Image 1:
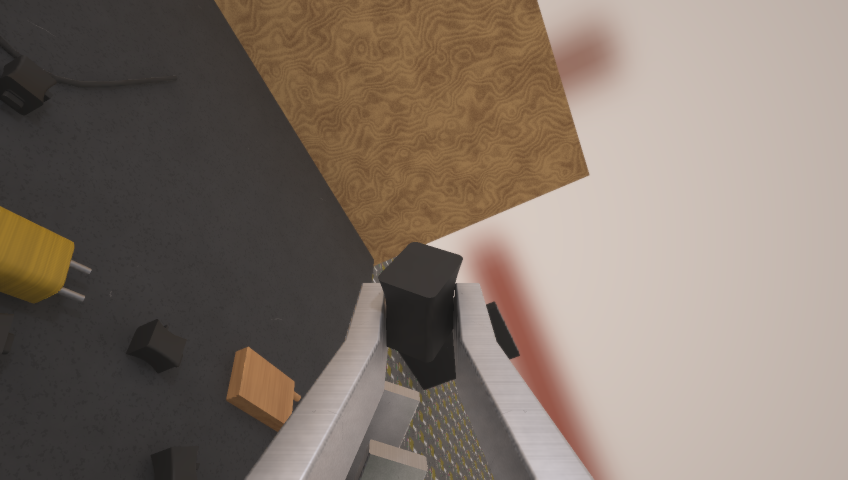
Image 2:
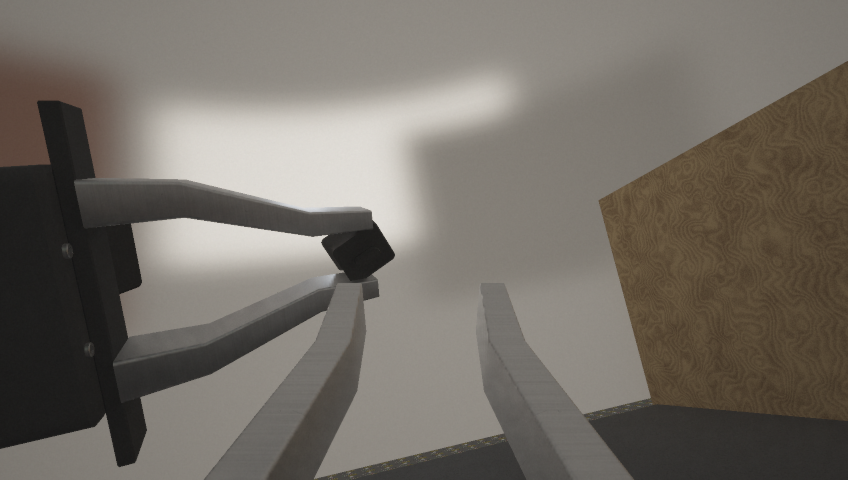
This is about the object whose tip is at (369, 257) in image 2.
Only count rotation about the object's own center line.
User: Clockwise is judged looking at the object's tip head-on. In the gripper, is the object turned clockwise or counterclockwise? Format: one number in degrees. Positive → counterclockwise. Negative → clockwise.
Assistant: 27
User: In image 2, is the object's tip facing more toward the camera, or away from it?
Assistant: Toward
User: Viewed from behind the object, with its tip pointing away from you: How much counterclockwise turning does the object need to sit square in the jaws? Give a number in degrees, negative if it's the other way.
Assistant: 27
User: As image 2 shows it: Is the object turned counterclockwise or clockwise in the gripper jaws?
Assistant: Counterclockwise
